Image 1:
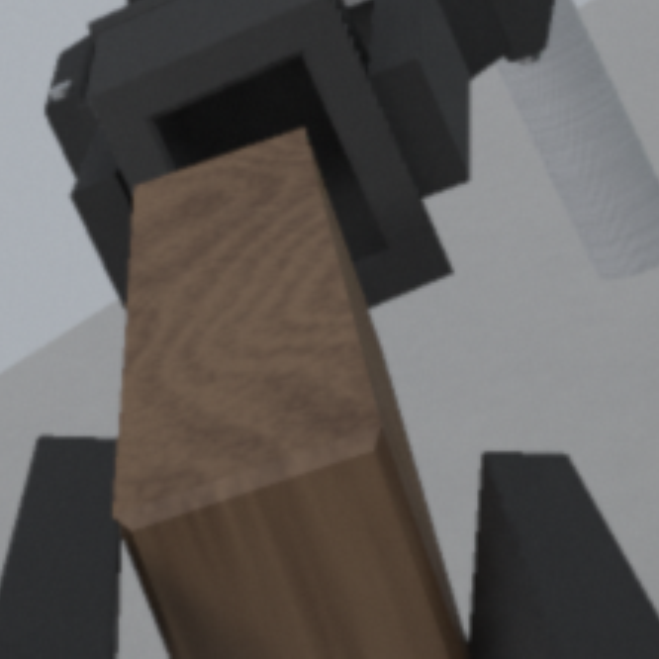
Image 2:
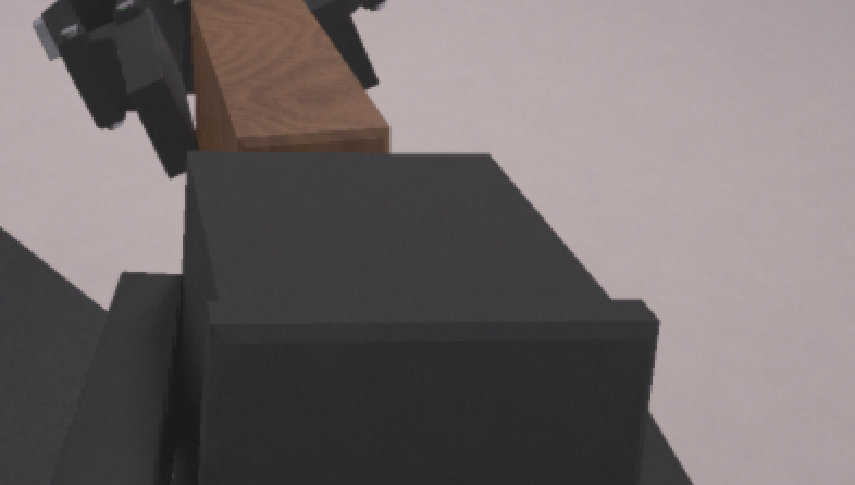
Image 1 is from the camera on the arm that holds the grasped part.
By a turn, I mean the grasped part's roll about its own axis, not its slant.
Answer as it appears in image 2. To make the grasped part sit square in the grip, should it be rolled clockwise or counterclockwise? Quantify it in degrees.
Counterclockwise, 22°
